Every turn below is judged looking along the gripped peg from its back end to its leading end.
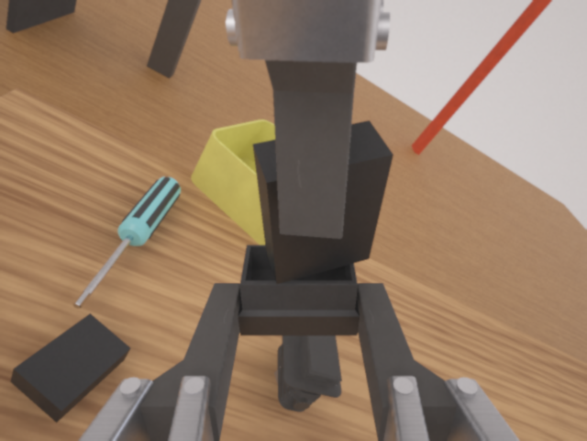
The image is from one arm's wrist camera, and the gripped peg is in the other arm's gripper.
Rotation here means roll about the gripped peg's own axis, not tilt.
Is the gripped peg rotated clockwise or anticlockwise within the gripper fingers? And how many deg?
24.4 degrees anticlockwise
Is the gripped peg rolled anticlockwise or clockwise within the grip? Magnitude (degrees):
24.4 degrees anticlockwise
